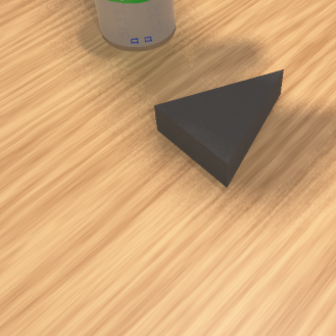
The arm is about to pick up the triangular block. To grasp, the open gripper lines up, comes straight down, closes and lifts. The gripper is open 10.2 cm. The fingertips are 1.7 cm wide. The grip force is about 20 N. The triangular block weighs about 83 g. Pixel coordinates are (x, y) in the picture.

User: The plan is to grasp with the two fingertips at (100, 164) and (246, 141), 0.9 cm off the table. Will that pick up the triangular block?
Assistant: No
